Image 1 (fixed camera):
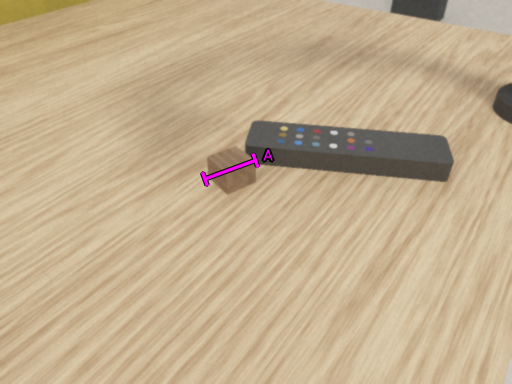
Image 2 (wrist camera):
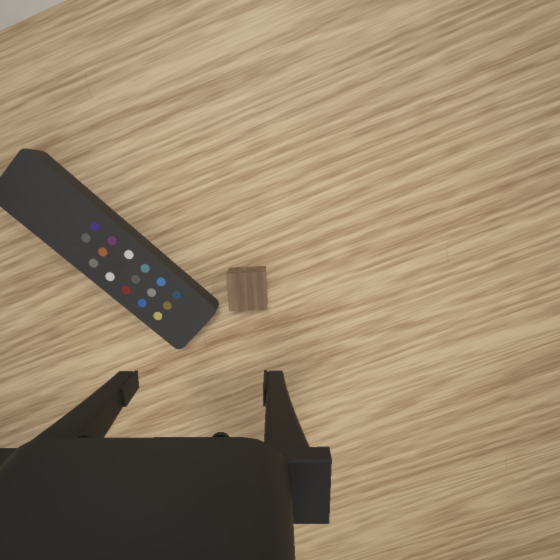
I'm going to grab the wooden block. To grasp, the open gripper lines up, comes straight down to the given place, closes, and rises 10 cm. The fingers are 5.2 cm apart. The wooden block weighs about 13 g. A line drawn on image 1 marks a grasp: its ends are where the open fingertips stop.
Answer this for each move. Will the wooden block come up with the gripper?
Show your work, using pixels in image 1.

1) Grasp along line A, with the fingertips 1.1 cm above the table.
Open fingertips: (204, 179) and (255, 160)
Way in: clear.
The fingers overlap it by 1.1 cm from their tips.
Width at the pads: 3.0 cm
Once gripped, the pads press on it head-on.
Weight: about 13 g
Center of mass: (231, 169), 0.1 cm horizontally from the middle of where it's gripped
The pads can hold that.
Answer: Yes
